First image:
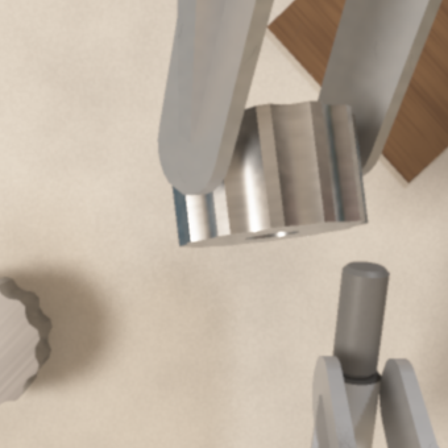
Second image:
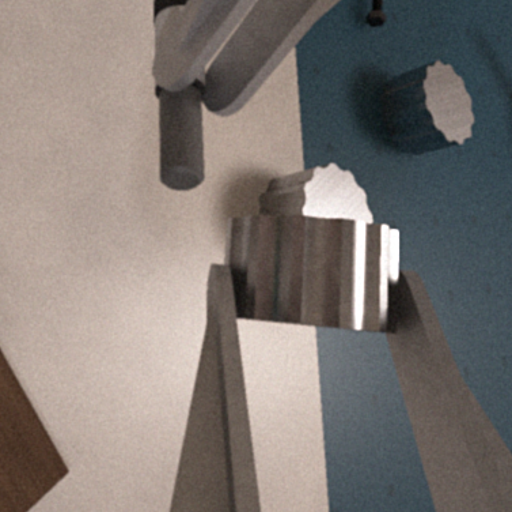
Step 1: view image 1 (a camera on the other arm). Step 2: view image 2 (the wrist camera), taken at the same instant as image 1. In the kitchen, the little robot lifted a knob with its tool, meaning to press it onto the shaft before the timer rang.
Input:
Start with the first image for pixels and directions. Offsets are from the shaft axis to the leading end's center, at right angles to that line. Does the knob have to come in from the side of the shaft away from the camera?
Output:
No

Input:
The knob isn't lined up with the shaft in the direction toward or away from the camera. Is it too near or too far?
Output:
Too near

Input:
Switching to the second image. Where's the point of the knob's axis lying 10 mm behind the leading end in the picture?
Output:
[307, 282]

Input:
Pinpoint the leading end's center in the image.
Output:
[309, 227]

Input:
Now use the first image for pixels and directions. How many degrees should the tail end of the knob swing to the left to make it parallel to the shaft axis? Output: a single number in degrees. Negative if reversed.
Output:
-13

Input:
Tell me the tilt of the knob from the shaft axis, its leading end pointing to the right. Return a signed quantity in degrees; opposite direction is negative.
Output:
13

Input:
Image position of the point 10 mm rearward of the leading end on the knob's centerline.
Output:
[265, 174]

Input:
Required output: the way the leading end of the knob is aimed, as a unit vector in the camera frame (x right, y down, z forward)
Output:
[0.12, 0.99, -0.02]

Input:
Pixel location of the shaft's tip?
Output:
[366, 266]

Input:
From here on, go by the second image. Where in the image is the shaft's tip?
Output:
[182, 181]

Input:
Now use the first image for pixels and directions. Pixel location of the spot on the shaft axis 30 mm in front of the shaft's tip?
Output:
[386, 99]

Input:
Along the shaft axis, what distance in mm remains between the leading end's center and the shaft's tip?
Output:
8.4 mm

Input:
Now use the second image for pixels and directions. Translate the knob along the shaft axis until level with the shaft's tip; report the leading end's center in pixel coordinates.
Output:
[304, 188]

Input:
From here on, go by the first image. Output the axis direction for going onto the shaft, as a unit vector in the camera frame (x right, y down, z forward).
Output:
[-0.04, 0.95, 0.30]

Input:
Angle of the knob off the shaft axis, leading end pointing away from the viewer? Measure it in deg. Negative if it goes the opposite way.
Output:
-17

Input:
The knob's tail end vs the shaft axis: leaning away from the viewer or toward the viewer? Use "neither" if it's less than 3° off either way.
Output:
away

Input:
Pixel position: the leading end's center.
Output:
[272, 235]

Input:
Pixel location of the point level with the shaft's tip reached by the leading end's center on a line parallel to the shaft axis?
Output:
[268, 284]

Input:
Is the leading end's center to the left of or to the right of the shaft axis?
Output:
left

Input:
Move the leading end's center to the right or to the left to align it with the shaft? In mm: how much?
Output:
right, 16.4 mm
